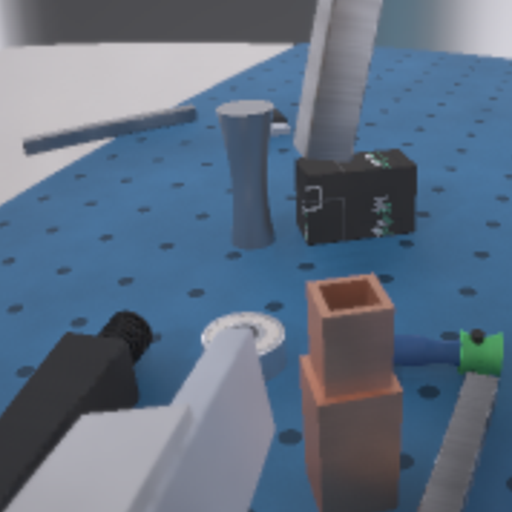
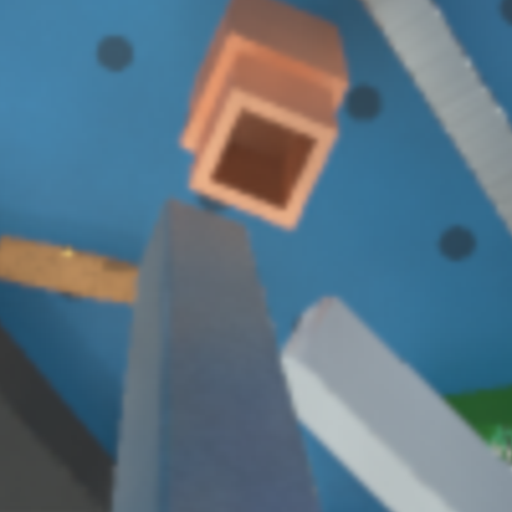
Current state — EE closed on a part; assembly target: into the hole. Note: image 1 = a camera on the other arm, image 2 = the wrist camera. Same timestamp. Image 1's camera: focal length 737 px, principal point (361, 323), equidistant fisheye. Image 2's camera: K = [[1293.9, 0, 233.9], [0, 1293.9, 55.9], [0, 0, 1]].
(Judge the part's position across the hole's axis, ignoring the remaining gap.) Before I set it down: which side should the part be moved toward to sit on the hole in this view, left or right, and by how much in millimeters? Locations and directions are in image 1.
Right, 5 millimeters
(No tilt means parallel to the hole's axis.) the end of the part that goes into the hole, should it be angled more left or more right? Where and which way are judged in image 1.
right
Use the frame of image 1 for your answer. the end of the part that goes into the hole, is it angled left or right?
left
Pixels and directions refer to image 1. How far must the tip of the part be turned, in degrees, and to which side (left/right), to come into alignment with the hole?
11 degrees, right
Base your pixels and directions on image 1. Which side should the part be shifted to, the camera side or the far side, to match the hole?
The camera side, 6 mm.
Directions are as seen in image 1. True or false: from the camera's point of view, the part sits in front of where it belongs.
False
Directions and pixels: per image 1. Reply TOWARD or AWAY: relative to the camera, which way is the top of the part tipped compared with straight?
AWAY
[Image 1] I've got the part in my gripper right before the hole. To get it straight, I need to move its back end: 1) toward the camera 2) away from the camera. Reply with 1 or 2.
1
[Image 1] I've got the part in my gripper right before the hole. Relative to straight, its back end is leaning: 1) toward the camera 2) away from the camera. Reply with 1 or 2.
2
